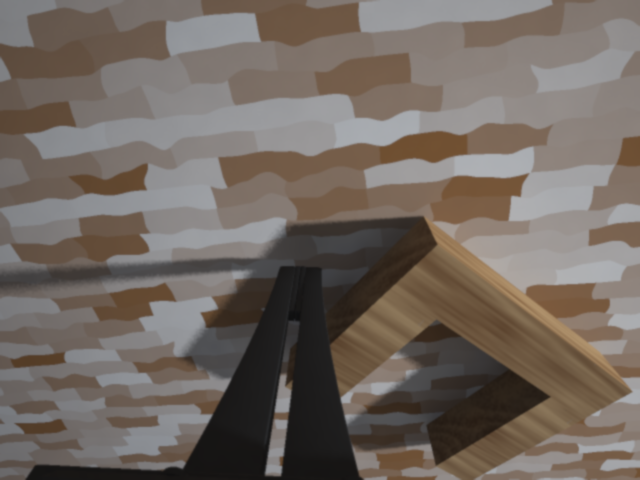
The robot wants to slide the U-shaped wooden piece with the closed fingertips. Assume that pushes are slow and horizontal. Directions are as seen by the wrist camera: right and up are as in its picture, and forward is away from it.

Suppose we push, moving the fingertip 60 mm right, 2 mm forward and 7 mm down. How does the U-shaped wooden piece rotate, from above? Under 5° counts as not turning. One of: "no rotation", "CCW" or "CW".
CW

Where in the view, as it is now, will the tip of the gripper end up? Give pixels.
(441, 286)

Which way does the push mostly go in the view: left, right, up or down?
right

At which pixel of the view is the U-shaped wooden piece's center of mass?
(464, 357)

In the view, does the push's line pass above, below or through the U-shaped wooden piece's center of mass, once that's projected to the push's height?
Above it

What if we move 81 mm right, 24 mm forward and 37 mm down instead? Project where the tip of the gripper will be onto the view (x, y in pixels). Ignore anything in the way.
(469, 341)

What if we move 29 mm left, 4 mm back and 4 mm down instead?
(229, 281)

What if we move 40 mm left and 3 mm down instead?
(207, 277)

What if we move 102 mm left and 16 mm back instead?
(29, 273)
